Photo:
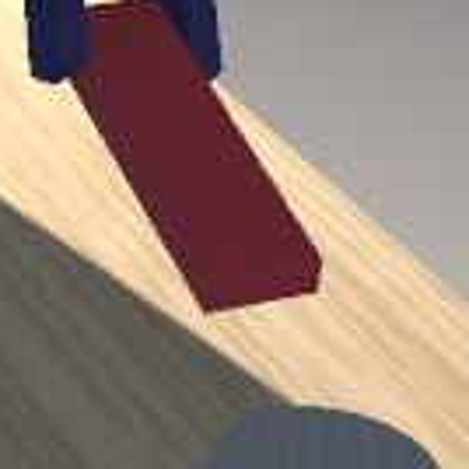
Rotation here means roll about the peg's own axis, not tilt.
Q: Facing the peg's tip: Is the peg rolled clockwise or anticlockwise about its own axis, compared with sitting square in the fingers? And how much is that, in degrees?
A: Anticlockwise, 15°
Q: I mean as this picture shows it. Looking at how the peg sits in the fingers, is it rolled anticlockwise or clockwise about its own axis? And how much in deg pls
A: Anticlockwise, 15°
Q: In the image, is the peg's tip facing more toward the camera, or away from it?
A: Toward
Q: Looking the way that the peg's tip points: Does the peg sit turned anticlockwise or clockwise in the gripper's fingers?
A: Clockwise
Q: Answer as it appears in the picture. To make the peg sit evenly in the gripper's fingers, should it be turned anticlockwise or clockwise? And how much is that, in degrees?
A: Clockwise, 15°
